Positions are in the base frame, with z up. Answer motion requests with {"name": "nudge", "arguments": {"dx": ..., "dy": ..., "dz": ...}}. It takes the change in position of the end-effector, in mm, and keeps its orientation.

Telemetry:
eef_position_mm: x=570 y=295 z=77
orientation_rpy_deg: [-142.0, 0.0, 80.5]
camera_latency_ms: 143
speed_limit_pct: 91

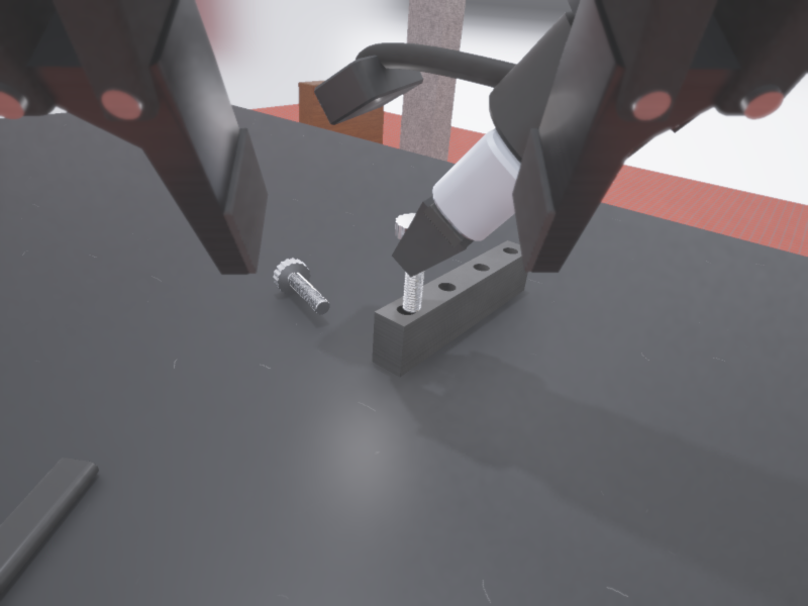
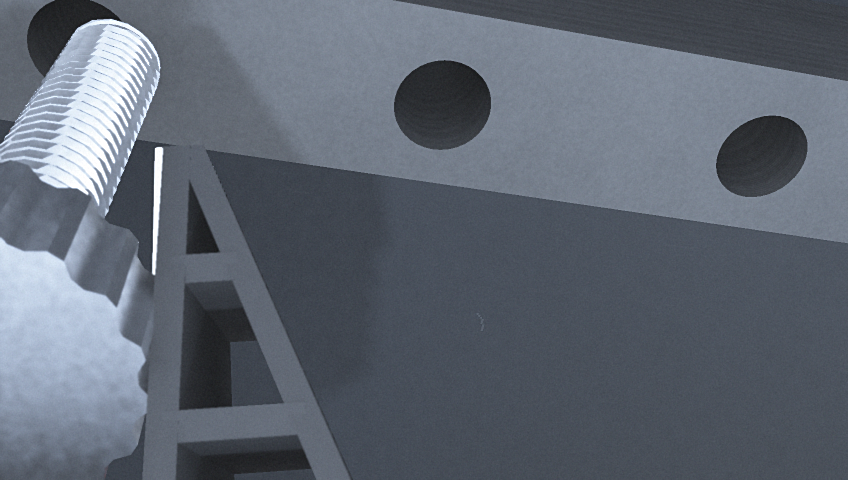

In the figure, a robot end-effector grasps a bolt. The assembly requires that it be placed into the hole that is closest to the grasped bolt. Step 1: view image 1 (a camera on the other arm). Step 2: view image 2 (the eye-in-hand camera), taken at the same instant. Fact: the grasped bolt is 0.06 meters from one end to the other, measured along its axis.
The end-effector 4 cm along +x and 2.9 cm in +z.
{"name": "nudge", "arguments": {"dx": 40, "dy": 0, "dz": 29}}
